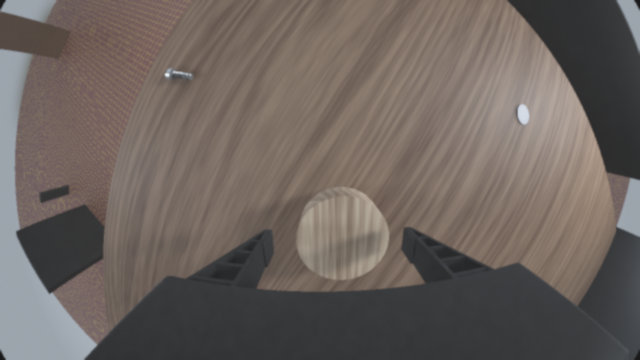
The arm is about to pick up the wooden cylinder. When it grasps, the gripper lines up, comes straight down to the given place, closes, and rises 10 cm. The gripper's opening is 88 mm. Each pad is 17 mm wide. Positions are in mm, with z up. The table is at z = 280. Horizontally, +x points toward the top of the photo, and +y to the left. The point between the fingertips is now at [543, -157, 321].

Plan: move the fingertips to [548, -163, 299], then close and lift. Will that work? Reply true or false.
true

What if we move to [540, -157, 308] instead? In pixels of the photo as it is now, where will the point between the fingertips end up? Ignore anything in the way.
[337, 237]

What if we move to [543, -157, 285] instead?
[336, 222]

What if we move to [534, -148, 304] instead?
[324, 241]

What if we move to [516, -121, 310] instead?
[289, 265]

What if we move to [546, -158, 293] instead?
[338, 221]

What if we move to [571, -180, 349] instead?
[386, 213]
